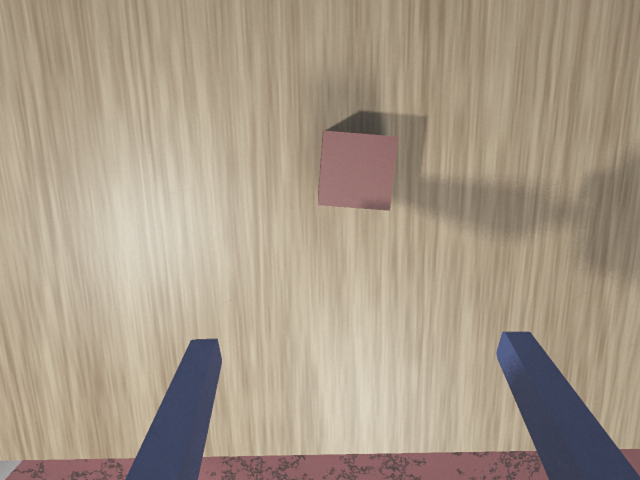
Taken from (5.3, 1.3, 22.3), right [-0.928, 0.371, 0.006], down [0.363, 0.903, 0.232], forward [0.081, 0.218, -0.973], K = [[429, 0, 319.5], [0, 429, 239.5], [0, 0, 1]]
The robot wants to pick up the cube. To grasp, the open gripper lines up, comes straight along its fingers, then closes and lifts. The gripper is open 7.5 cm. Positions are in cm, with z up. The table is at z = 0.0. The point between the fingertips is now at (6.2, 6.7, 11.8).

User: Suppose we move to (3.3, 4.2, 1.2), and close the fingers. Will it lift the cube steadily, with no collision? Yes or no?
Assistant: Yes

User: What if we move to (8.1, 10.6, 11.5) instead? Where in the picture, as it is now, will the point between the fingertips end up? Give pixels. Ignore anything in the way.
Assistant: (346, 471)

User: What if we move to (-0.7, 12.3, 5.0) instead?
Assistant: (537, 326)

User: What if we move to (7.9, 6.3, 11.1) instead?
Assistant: (297, 339)

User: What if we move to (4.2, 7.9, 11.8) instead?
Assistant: (445, 356)

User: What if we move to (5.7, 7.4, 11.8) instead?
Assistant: (386, 357)

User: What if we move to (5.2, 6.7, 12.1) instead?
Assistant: (395, 337)

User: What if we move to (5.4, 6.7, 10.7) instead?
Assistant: (380, 318)
